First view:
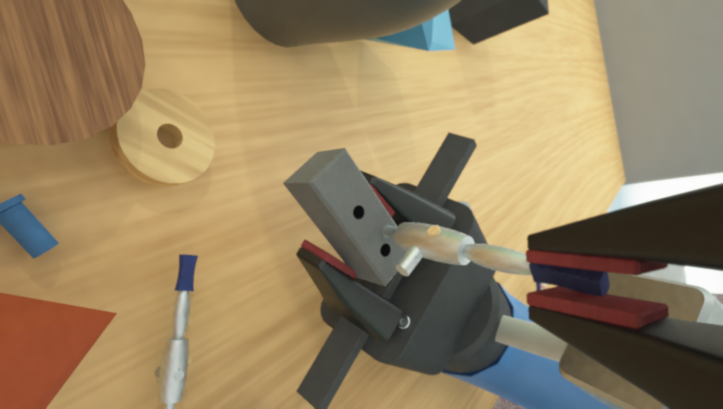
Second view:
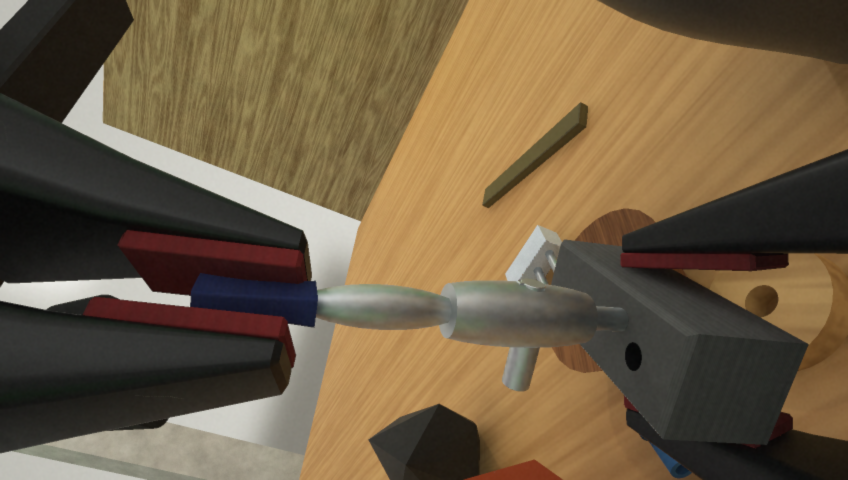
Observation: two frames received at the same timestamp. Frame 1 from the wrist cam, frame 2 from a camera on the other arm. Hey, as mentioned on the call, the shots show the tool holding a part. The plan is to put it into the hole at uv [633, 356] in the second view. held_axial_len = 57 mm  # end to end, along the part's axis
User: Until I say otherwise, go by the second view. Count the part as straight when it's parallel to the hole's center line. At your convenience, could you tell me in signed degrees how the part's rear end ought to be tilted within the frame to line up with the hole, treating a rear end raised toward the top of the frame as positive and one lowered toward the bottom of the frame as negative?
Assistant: +2°

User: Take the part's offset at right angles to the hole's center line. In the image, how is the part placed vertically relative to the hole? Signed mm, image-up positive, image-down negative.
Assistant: +5.1 mm

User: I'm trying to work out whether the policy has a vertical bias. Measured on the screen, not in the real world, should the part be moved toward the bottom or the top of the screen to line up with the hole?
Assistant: Bottom

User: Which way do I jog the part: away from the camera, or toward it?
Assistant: toward

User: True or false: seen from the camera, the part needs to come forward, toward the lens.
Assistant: True

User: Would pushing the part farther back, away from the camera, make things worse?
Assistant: Yes

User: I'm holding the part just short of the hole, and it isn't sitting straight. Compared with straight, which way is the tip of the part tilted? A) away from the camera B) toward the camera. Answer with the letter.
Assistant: A
